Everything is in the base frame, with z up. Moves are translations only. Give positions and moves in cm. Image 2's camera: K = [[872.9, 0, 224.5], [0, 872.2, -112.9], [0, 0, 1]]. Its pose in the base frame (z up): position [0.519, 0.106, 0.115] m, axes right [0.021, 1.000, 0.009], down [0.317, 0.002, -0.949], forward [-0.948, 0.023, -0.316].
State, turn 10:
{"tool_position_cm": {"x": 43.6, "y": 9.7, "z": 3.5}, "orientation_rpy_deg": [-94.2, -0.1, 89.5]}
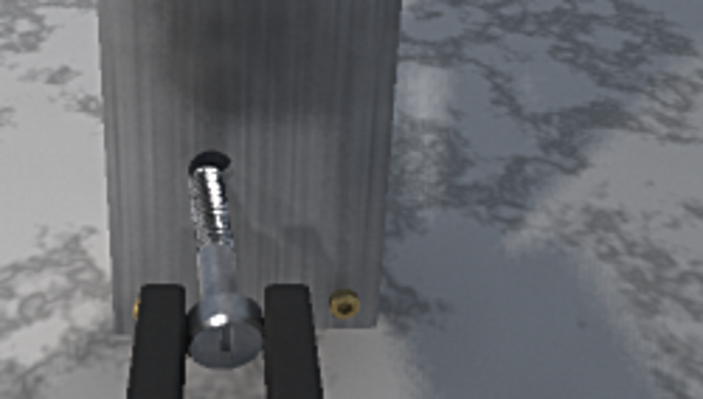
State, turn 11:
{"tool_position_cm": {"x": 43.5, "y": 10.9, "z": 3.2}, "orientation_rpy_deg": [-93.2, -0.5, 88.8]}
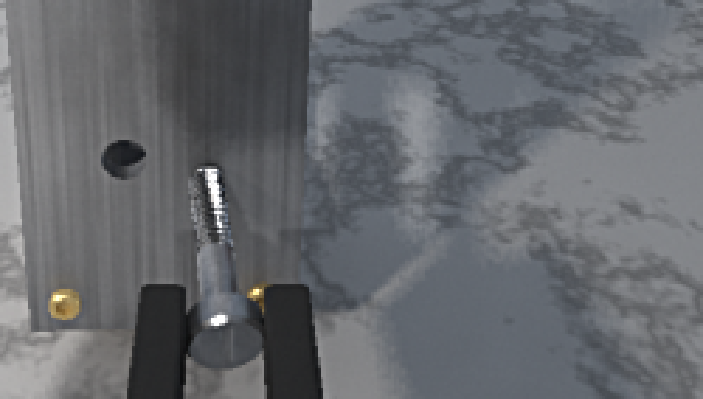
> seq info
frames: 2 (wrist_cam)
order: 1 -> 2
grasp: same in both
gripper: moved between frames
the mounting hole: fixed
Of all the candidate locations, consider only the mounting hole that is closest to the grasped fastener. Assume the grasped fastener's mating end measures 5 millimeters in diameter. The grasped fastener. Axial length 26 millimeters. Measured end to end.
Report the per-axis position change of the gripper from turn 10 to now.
{"x": -0.1, "y": 1.2, "z": -0.3}
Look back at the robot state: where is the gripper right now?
{"x": 43.5, "y": 10.9, "z": 3.2}
